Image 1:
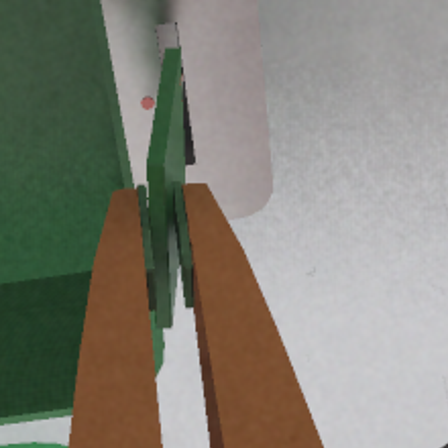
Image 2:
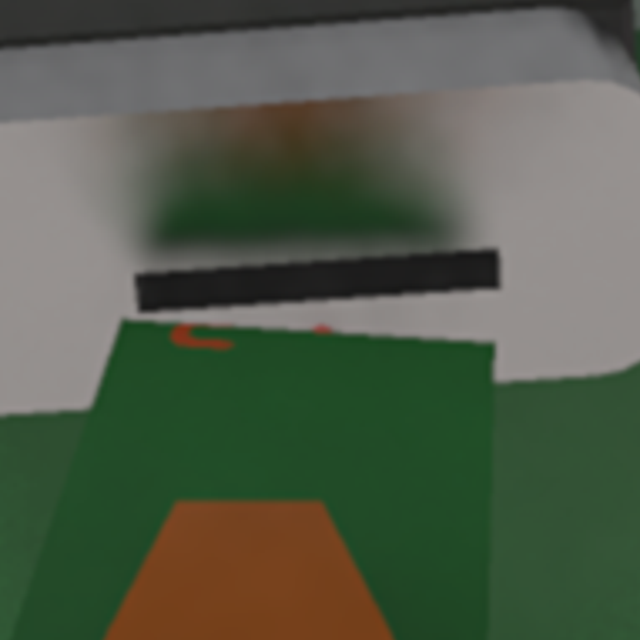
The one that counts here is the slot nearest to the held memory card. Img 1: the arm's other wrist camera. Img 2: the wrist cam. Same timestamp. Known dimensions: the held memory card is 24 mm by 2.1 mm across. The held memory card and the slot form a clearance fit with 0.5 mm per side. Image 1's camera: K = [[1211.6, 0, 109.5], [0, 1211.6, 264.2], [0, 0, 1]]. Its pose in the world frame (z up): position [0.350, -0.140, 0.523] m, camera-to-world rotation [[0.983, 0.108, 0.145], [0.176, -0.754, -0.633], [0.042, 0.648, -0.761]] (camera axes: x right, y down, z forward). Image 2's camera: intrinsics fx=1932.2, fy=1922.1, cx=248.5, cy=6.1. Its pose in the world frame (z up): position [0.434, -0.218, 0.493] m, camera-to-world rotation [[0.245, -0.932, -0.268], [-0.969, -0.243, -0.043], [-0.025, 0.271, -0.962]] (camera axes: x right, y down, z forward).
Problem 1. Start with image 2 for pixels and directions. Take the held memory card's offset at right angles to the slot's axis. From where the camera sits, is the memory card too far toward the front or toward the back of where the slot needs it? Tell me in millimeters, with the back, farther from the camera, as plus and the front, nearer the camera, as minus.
+0.7 mm

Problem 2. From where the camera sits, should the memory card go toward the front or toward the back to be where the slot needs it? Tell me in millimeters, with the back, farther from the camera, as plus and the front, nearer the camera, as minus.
-0.7 mm

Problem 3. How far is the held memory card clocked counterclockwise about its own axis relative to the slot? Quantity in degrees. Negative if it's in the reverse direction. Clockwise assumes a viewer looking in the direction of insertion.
-5

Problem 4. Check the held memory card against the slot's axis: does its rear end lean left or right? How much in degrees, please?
6 deg left

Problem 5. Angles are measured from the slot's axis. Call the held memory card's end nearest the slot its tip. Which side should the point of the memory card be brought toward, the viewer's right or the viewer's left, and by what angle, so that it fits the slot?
The viewer's left, 6°

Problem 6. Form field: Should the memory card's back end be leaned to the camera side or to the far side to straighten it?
The back end should be leaned 8° to the camera side.
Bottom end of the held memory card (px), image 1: [176, 124]
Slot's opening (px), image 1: [176, 97]
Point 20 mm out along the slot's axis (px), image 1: [188, 178]
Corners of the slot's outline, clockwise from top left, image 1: [155, 25], [176, 22], [196, 164], [176, 167]
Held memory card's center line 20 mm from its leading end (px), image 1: [166, 198]
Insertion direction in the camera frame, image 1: [-0.04, -0.65, 0.76]
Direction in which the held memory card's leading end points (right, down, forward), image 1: [0.11, -0.57, 0.81]
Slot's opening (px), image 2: [317, 281]
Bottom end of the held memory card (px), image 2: [306, 342]
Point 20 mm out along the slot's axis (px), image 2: [320, 420]
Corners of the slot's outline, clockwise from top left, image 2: [133, 273], [499, 247], [501, 288], [137, 313]
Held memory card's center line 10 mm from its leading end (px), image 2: [289, 436]
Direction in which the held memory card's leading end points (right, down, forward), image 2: [0.13, -0.40, 0.91]
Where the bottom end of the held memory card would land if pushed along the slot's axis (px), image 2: [306, 290]
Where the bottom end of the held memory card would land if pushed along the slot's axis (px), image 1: [171, 93]

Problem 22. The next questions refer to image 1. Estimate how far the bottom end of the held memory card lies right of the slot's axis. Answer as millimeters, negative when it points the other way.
-0.6

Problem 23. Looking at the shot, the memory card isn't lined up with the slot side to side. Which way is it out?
Left
